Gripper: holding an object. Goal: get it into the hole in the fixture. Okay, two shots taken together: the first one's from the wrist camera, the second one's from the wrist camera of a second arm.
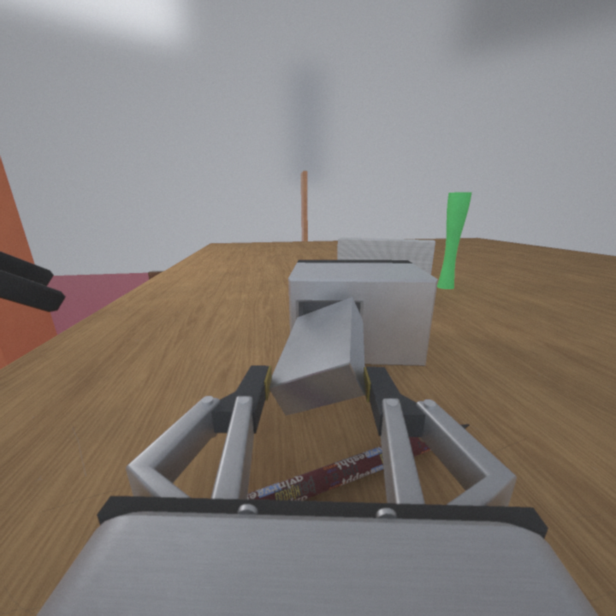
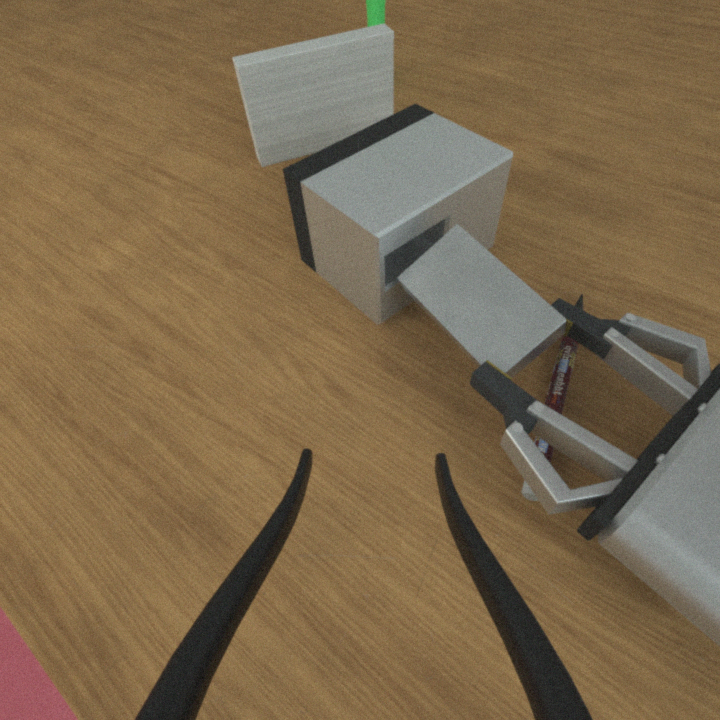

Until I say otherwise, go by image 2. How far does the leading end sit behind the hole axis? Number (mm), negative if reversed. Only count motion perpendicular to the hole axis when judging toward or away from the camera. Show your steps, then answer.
Image 2: leading end at (430, 258), hole at (417, 253)
Image 1: leading end at (329, 318), hole at (329, 317)
Let g be the gap along the axis, d the offset away from image 2's camera, and s the offset downward in image 2
s ≈ -1.9 mm
In image 2 it looks 7.7 mm out along the axis: 0.85 g + 0.52 d = 7.7
In image 1 it looks 0.3 mm across the axis (right is positive): 0.61 d - 0.79 s = 0.3
Solving: g = 10.3 mm, d = -2.0 mm
Final answer: -2.0

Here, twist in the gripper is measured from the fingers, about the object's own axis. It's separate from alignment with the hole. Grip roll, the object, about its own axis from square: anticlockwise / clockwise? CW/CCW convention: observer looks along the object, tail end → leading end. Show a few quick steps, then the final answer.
Across its leading end, its midline runs from (402, 283) to (458, 233)
Square in the fingers, that would run from (400, 274) to (458, 243)
So it's rolled about 25° anticlockwise
Final answer: Anticlockwise

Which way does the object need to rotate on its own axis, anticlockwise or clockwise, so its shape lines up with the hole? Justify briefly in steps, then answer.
Across its leading end, its midline runs from (402, 283) to (458, 233)
Matched to the hole, that would run from (400, 274) to (458, 243)
So it's rolled about 25° anticlockwise
Final answer: Clockwise

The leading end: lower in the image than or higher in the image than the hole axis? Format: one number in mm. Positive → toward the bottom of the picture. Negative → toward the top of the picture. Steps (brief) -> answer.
Leading end at (430, 258), hole at (417, 253)
Gap along the axis ≈ 10.3 mm
Pushed straight in, it lands at (417, 249)
Its miss has a component of 3.3 px toward the top of the picture
Scale that way ≈ 1.74 px/mm
Offset = 3.3 / 1.74 = 1.9 mm
Final answer: -1.9

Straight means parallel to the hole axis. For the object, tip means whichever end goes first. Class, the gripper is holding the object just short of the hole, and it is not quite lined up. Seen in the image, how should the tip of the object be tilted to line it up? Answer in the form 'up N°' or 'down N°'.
down 7°

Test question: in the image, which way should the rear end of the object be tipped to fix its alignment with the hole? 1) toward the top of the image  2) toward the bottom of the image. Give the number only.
1
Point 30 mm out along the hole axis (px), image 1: (329, 332)
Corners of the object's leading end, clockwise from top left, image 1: (298, 317), (351, 297), (361, 319), (309, 337)
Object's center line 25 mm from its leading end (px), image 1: (326, 335)
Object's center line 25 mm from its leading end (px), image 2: (458, 285)
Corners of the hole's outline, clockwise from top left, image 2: (386, 257), (447, 219), (444, 250), (387, 287)
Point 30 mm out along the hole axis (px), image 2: (454, 279)
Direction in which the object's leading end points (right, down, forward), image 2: [-0.57, -0.70, 0.43]
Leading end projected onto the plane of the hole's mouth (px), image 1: (329, 313)

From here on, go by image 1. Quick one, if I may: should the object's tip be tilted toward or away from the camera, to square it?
Away

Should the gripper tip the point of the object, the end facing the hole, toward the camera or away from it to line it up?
Away from it
